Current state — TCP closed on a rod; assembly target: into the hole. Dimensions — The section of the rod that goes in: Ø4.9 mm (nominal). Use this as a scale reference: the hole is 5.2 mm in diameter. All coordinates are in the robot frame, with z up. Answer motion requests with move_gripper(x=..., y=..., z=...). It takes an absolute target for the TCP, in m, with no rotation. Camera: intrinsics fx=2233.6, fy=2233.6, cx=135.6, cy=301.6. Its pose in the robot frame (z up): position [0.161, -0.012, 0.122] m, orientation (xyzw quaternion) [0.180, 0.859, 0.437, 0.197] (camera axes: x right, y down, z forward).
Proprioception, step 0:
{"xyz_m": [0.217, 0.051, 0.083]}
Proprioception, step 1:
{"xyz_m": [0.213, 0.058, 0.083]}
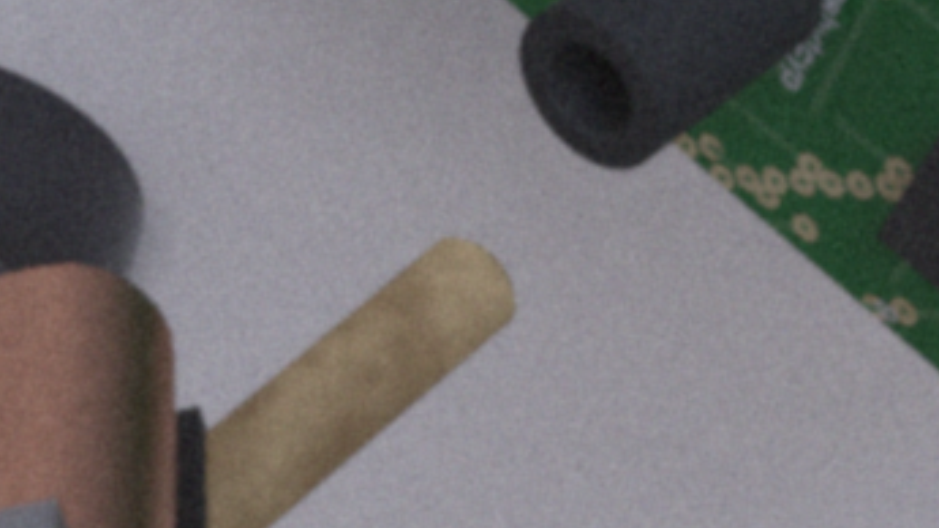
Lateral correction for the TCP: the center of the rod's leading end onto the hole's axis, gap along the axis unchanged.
move_gripper(x=0.216, y=0.056, z=0.080)

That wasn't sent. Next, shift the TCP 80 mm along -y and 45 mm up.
move_gripper(x=0.213, y=-0.022, z=0.128)

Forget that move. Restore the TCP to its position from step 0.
move_gripper(x=0.217, y=0.051, z=0.083)
